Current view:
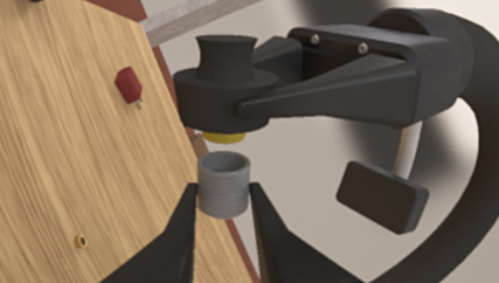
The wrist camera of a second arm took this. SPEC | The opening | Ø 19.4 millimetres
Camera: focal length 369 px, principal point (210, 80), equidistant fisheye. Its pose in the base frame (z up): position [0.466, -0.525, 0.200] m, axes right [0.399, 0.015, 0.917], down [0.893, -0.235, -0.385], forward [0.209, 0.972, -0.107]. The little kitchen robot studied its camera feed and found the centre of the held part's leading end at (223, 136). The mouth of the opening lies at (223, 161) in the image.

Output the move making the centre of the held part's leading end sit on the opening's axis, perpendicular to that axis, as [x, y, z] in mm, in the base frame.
[0.0, -3.3, 0.0]
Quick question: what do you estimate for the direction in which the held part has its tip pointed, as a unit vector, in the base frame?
[0.91, -0.01, -0.41]
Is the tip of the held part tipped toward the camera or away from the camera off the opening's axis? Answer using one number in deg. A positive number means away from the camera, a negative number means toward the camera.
-1
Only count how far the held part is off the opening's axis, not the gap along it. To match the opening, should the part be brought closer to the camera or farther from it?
Closer
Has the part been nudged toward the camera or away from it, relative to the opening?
Away from it
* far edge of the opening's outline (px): (223, 152)
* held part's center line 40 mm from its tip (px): (226, 43)
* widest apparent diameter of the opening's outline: 45 px
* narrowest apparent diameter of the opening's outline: 19 px
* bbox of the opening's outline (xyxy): [201, 152, 246, 171]
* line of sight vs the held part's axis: 68°
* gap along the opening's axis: 10.6 mm
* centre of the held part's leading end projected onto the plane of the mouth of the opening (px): (223, 158)
